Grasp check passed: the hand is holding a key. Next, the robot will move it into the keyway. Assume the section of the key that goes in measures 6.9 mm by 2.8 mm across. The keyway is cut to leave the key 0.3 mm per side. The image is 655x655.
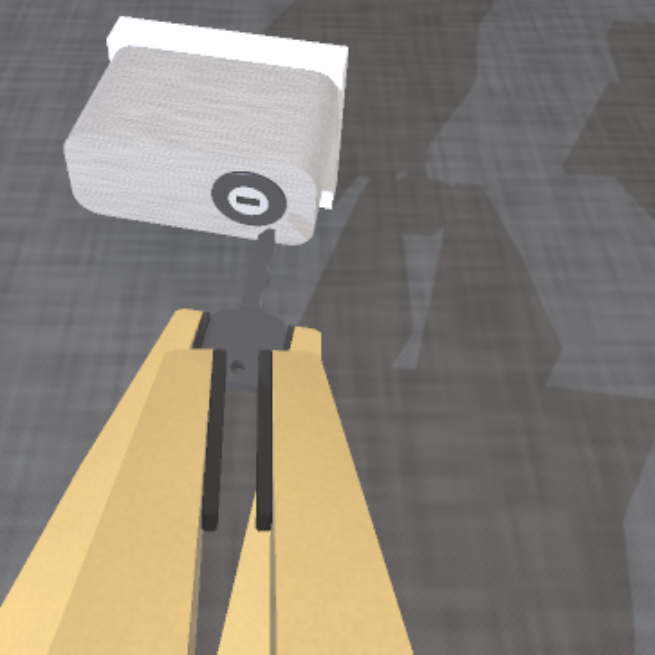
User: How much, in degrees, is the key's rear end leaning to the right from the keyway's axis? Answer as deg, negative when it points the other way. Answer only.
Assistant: 1

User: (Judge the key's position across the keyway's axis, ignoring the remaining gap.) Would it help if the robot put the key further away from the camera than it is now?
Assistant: Yes

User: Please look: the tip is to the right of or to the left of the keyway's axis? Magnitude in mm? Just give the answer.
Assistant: 9.5 mm right

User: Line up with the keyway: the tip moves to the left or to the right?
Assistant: left

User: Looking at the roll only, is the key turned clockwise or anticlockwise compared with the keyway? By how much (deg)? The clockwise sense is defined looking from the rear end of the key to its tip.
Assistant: Can't tell exactly from this view: probably between 23° clockwise and 7° anticlockwise. I'd look again from closer, or from another side.

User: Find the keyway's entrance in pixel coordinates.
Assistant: (248, 201)

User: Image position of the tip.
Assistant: (271, 231)

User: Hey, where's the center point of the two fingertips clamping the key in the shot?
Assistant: (249, 322)

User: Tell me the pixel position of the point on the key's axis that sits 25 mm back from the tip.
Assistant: (255, 300)

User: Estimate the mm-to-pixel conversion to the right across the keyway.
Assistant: 3.2

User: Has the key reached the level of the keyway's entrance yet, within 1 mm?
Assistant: no

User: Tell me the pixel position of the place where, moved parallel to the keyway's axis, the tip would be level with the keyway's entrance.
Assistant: (278, 204)

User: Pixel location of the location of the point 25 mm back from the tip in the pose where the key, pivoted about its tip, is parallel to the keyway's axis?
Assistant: (253, 300)

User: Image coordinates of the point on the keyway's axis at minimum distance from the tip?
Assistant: (240, 227)
